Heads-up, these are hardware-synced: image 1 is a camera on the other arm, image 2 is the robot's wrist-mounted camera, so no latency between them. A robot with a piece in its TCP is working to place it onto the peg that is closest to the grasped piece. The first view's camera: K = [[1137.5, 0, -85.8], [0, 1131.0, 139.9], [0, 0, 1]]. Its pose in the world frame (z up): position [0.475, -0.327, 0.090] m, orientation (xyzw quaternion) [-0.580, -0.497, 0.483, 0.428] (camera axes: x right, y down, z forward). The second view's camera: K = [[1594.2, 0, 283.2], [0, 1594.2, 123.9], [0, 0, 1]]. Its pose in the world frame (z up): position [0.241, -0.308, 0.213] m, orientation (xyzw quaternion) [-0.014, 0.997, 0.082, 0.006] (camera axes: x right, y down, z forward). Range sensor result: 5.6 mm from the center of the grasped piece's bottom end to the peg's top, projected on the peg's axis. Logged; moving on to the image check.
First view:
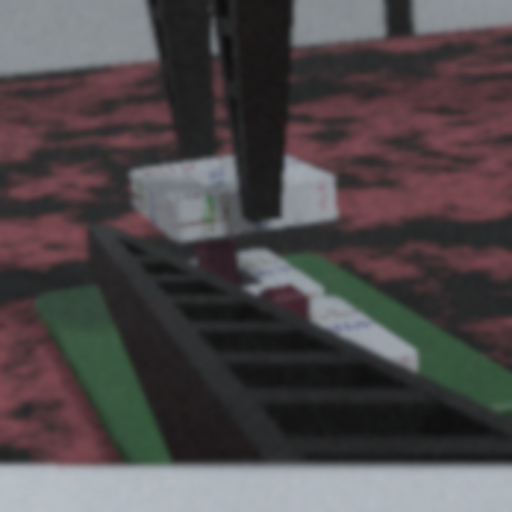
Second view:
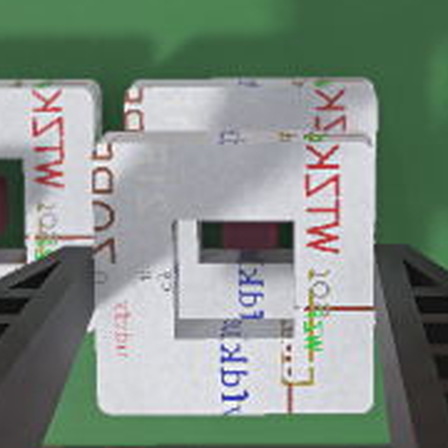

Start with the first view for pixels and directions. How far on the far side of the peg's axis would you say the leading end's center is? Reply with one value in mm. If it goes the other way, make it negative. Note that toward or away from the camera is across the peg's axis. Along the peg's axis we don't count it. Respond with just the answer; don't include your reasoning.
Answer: 0
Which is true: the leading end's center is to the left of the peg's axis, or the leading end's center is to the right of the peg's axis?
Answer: right
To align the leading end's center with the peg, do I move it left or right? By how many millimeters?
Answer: left, 3 mm
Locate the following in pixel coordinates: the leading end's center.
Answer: (229, 212)
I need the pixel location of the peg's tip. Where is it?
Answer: (215, 239)
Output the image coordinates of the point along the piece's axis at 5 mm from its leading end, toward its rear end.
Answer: (227, 189)
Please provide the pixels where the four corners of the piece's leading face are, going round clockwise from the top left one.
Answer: (133, 207), (275, 186), (339, 219), (176, 243)
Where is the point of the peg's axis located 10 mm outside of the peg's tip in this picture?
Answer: (211, 193)
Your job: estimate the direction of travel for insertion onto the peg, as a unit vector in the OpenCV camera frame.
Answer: [0.13, 0.98, 0.17]
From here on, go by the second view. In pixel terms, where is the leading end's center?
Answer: (236, 262)
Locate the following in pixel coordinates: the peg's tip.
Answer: (248, 226)
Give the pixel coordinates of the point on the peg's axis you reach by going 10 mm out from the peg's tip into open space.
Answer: (245, 245)
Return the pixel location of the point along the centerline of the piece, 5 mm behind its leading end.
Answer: (235, 272)
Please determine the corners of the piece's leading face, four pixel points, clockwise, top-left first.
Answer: (100, 131), (371, 129), (370, 390), (106, 390)
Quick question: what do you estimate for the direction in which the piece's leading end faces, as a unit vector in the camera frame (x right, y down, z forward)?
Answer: [0.01, -0.16, 0.99]
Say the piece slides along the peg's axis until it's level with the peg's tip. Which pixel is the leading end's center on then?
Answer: (238, 251)
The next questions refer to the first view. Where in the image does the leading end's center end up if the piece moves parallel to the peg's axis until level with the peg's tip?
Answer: (232, 238)
